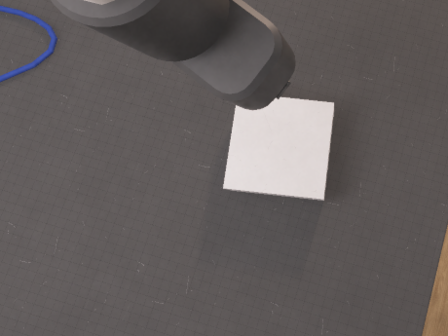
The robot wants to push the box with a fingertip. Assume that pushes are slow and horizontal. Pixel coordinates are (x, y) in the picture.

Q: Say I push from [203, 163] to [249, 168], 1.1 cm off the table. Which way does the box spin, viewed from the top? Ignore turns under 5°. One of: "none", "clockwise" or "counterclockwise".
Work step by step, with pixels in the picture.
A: In the picture, it goes mostly right.
The center of mass is at [281, 147].
The push's line passes below the center of mass.
Pushing right, below the center of mass, turns it counterclockwise.
Answer: counterclockwise
